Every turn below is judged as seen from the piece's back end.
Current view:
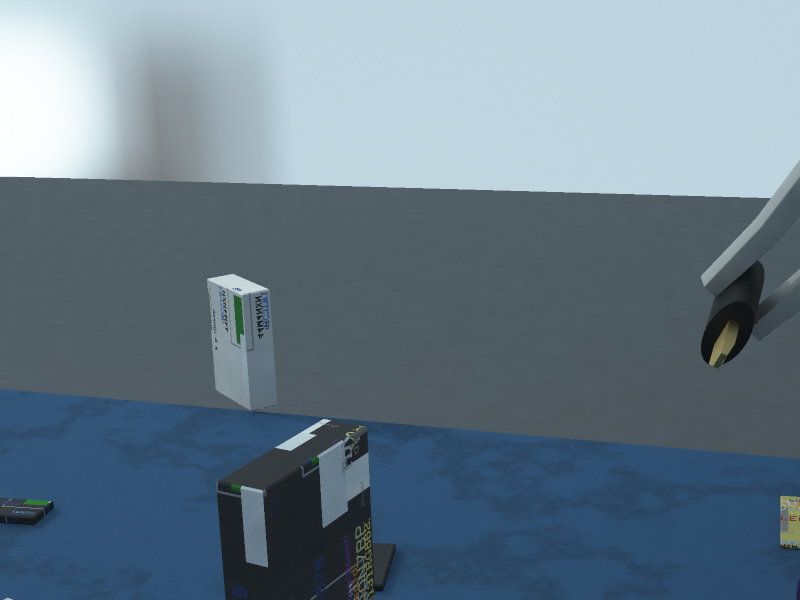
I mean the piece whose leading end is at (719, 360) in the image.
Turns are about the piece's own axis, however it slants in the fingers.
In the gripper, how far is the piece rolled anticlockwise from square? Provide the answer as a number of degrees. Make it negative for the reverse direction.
-20

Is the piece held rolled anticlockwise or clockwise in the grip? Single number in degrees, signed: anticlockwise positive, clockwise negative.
-20
